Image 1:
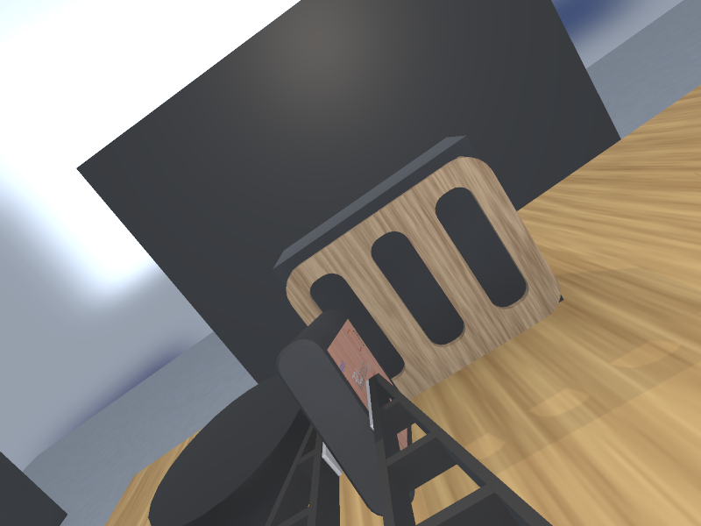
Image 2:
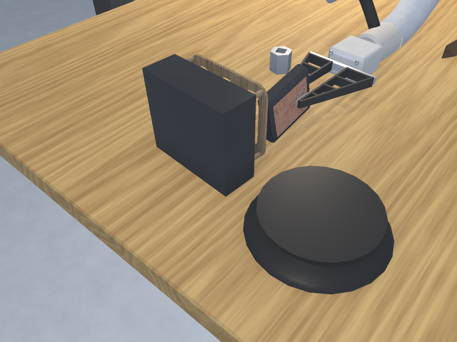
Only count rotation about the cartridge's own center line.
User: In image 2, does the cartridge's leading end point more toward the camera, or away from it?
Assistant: toward
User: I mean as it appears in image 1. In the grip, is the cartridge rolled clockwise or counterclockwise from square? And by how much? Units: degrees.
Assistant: 0°
